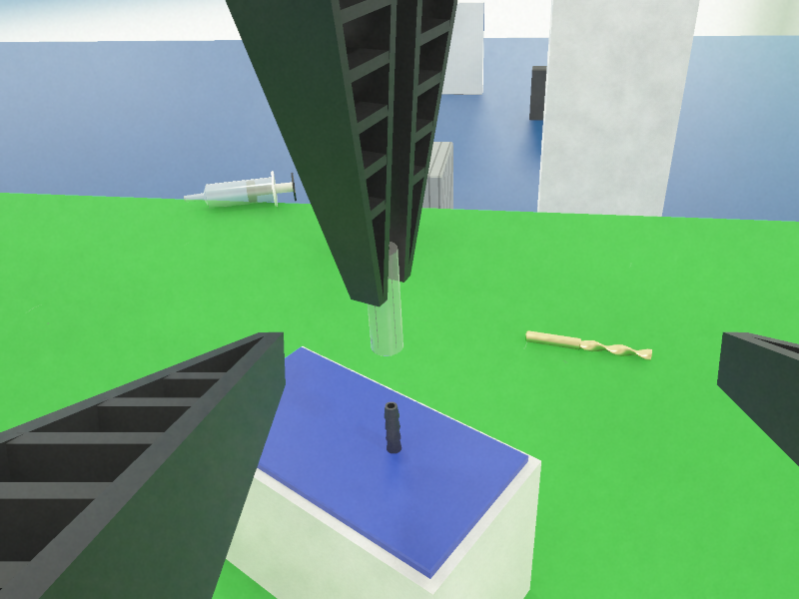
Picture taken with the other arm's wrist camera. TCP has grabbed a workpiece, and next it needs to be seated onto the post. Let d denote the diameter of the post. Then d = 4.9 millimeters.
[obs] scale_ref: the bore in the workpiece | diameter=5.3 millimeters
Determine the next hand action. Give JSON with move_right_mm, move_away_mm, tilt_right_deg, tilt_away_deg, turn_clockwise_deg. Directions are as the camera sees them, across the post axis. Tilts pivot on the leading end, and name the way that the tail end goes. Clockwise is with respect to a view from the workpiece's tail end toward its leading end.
{"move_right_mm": -0.1, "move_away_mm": 0.1, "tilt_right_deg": 0, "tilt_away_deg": 0, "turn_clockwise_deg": 0}
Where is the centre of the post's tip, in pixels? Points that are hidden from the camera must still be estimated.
(391, 405)
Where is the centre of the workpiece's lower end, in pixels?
(387, 347)
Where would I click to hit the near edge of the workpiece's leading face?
(388, 356)
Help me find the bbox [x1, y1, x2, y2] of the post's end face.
[384, 401, 397, 410]
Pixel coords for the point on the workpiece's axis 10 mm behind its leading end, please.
(385, 318)
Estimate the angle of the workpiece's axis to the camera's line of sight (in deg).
53
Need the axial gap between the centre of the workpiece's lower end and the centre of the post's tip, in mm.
22.4
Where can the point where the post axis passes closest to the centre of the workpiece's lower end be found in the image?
(386, 346)
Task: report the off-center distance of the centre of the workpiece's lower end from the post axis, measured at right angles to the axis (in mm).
0.2
